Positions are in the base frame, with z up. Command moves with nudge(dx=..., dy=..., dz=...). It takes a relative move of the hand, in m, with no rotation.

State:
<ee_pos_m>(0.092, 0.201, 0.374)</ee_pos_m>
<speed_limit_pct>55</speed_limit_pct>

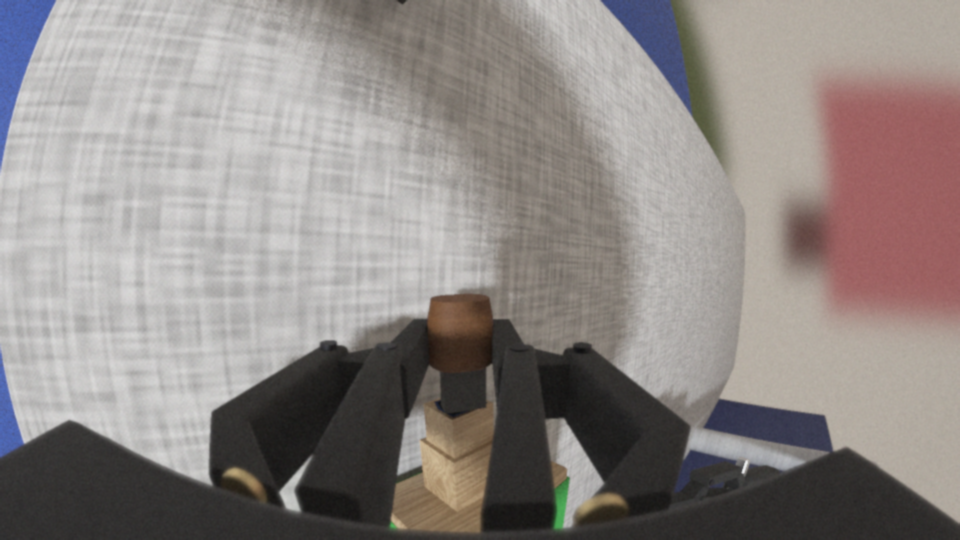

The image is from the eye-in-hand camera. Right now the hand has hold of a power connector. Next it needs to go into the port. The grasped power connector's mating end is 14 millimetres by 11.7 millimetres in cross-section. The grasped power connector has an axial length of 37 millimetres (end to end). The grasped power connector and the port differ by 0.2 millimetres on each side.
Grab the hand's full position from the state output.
(0.092, 0.201, 0.374)
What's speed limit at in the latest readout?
55%
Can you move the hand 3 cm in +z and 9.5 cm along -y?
nudge(dx=0.000, dy=-0.095, dz=0.030)
